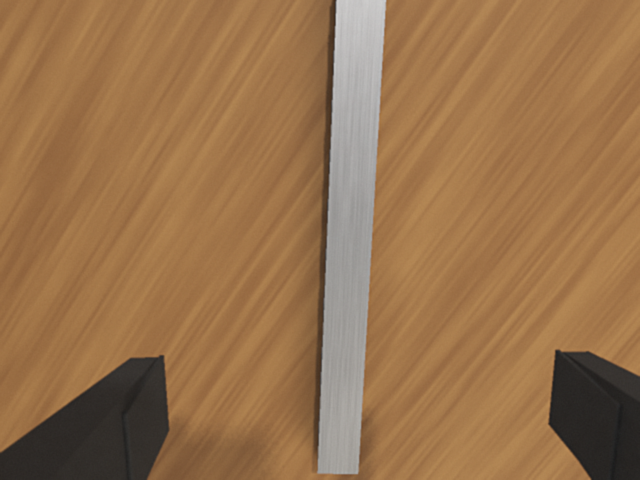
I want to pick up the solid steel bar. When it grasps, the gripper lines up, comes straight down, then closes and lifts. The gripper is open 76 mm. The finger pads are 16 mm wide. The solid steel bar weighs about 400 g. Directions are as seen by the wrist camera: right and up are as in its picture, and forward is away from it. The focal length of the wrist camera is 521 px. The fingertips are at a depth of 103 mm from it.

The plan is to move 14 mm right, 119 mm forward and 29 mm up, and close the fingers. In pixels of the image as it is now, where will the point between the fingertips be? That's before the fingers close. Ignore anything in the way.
(371, 241)

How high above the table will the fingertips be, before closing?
8 mm

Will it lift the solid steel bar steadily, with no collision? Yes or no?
Yes
